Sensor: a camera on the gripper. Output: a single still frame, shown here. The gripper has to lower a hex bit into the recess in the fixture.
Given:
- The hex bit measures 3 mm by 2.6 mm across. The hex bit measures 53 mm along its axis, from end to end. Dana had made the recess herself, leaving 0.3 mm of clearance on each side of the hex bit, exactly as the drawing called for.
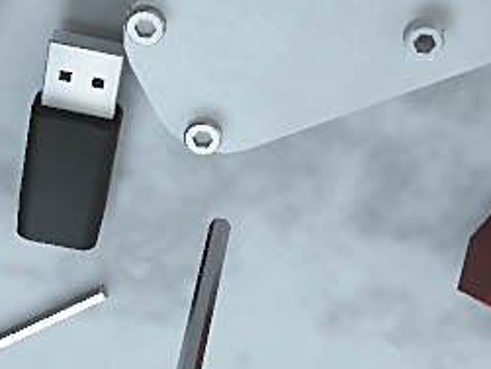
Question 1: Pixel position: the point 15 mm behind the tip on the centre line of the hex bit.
(205, 293)
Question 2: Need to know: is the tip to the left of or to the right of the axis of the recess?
left
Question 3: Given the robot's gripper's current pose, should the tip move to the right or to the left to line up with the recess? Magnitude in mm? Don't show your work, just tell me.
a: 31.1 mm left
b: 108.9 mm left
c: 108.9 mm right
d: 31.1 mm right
d
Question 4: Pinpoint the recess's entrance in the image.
(424, 43)
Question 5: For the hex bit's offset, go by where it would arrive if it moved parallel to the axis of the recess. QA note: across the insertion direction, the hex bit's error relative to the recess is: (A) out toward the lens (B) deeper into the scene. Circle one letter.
B
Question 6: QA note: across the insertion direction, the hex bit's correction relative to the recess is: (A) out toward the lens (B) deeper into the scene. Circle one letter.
A
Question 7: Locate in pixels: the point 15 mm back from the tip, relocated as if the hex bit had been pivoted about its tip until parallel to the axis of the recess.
(214, 288)
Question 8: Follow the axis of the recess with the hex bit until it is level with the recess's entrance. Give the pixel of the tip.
(229, 127)
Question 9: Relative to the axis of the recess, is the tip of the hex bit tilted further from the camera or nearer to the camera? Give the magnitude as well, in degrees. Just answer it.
nearer, 3°
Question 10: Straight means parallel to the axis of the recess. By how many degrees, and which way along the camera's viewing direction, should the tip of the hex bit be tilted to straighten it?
3° away from the camera
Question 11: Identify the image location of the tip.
(220, 224)
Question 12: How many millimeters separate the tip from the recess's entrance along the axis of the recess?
28.0 mm
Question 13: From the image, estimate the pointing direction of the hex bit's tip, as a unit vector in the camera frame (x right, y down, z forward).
[0.10, -0.61, 0.79]
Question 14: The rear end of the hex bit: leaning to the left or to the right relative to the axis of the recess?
left
